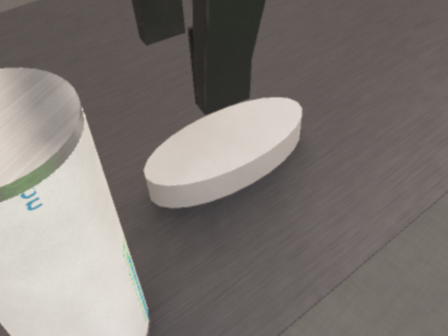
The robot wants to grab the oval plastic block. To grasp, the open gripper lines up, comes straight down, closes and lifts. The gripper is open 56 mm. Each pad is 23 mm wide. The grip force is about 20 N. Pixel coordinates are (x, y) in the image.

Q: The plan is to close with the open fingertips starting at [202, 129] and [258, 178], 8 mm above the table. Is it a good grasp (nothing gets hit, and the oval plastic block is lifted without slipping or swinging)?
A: Yes
